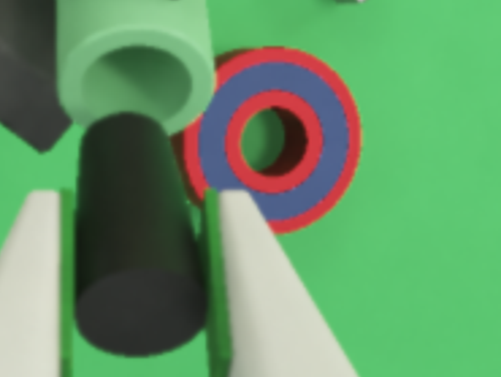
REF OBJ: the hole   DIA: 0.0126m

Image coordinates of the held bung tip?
[124, 146]
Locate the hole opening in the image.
[136, 88]
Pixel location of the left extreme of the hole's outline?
[80, 91]
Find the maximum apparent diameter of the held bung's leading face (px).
90 px
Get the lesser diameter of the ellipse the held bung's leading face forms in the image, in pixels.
68 px
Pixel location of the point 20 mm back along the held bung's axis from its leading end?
[138, 282]
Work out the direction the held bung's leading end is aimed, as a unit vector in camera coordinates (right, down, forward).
[-0.04, -0.70, 0.71]
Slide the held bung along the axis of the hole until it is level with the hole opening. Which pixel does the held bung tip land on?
[122, 104]
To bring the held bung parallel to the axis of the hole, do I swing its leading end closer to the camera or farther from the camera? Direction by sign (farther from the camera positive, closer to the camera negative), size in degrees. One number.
-4
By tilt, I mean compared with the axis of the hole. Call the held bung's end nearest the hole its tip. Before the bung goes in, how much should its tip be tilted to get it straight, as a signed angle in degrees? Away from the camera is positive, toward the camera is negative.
-4°
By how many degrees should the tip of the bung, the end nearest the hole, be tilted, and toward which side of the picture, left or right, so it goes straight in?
2° to the right
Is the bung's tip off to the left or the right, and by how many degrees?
The left, 2°
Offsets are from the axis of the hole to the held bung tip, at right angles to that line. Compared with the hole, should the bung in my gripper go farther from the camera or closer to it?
It should go closer to the camera.
